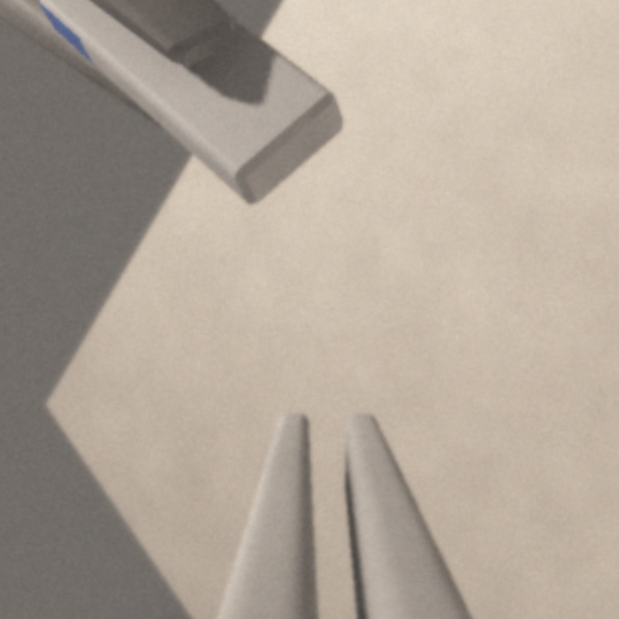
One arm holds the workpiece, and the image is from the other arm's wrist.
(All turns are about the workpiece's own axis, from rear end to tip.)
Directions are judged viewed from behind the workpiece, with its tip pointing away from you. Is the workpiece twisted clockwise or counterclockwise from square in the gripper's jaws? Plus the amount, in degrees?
clockwise, 17 deg
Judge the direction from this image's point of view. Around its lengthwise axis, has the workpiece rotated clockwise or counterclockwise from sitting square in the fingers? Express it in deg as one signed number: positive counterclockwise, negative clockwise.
+17
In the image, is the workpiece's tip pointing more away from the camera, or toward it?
toward
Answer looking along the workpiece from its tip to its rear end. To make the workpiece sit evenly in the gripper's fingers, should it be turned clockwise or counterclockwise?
clockwise
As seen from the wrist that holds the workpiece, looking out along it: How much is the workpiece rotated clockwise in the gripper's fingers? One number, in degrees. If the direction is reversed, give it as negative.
+17
